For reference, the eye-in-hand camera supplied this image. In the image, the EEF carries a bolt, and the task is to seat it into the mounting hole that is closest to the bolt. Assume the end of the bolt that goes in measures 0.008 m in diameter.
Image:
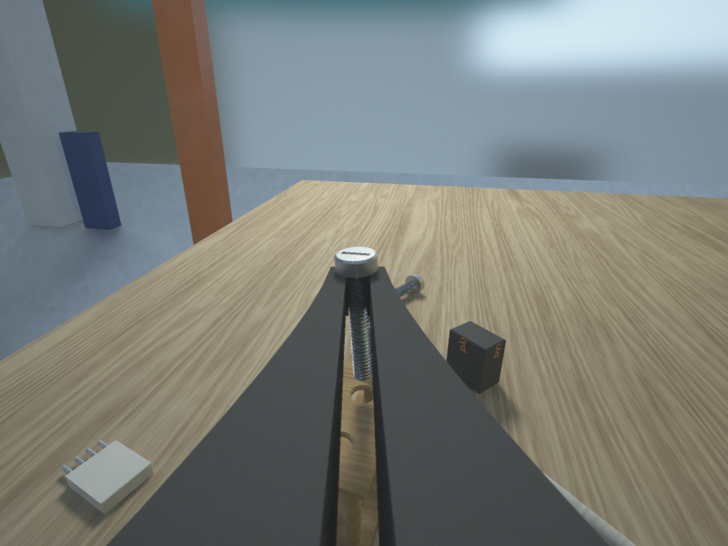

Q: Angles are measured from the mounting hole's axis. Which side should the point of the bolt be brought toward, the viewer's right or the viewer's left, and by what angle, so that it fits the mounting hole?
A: The viewer's left, 3°
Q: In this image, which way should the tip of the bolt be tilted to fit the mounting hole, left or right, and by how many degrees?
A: Left, 3 degrees
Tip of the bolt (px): (363, 375)
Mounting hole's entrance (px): (362, 394)
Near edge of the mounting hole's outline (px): (362, 402)
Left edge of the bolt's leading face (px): (354, 376)
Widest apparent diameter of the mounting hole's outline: 23 px
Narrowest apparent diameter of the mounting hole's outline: 16 px
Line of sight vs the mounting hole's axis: 50 degrees
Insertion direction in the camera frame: [0.00, 0.91, 0.41]
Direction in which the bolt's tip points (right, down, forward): [0.06, 0.91, 0.40]
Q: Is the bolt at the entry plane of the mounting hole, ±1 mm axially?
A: No
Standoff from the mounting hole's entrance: 9.0 mm
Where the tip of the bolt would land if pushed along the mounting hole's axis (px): (363, 393)
